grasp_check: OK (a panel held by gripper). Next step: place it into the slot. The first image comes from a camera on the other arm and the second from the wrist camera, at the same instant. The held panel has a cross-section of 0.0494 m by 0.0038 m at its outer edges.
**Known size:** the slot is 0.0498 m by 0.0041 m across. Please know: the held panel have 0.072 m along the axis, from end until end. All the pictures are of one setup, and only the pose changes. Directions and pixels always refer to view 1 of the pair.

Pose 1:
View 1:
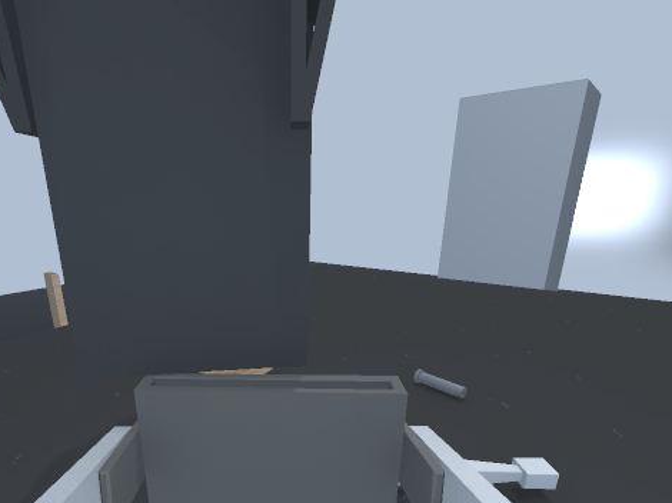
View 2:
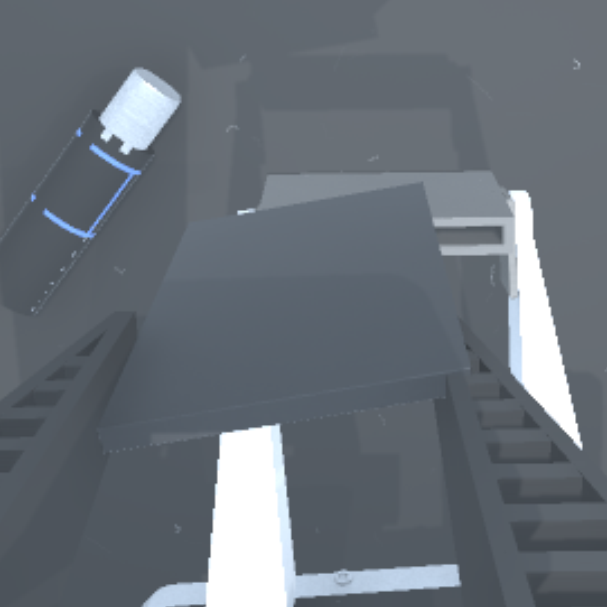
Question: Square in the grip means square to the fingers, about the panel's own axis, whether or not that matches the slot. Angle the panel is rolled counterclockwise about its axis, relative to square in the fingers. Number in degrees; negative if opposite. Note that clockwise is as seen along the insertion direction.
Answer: 10

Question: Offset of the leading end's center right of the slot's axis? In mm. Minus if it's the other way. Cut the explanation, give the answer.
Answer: -15

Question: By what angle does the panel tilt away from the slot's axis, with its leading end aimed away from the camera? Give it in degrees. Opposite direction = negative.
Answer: 0

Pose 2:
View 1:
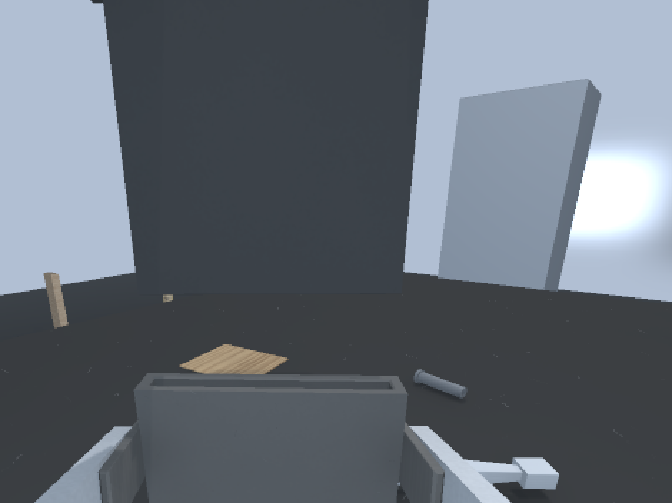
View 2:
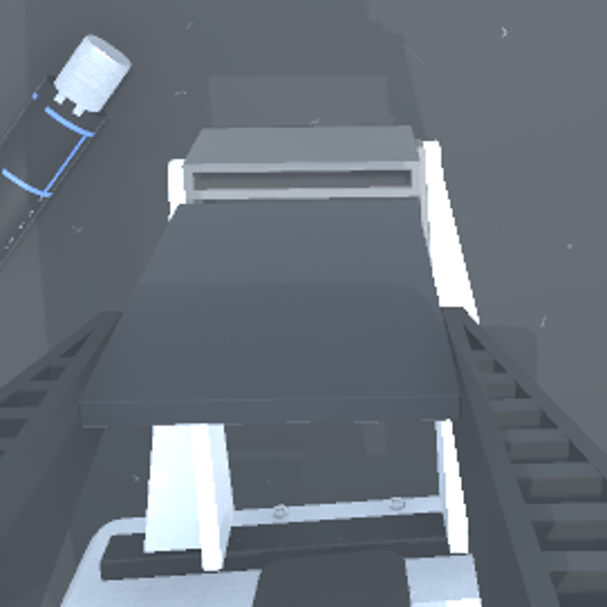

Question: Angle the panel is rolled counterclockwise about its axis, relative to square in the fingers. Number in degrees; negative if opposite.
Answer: 0

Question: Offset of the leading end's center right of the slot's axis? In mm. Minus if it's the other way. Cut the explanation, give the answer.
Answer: 0

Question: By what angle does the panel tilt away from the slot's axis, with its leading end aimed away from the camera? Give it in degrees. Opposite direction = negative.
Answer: 0
